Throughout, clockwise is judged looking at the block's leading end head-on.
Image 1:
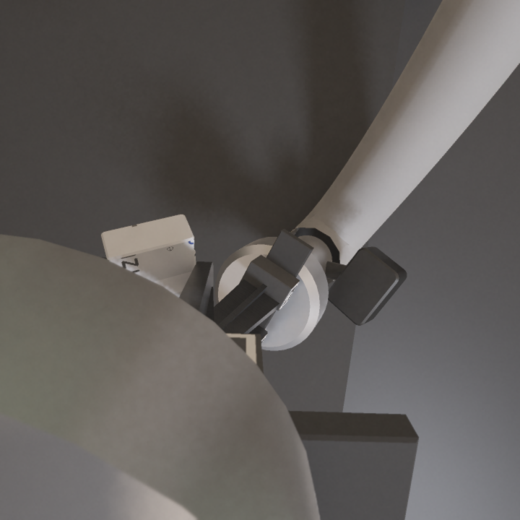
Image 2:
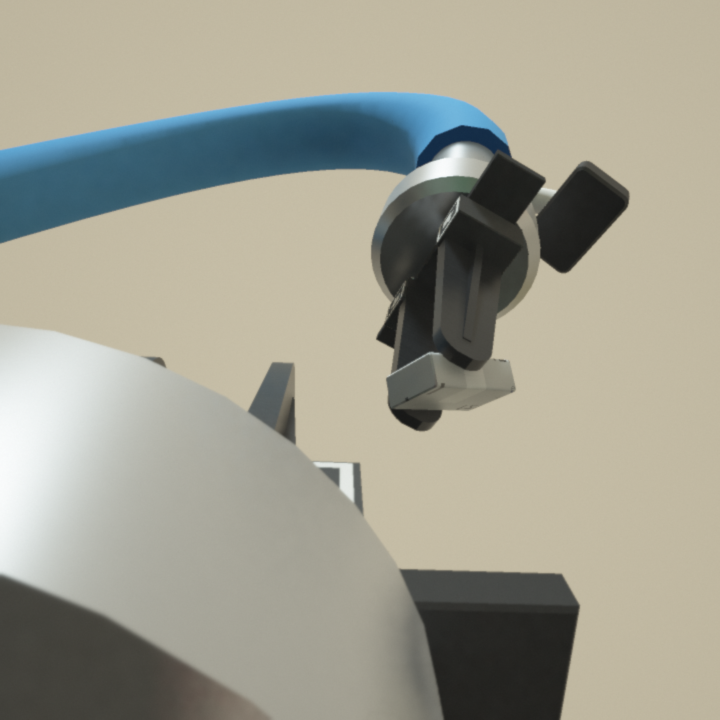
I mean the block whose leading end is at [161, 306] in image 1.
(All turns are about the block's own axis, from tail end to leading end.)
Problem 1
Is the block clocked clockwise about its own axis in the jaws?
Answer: yes

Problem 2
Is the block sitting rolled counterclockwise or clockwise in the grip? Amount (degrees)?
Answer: clockwise, 23 deg
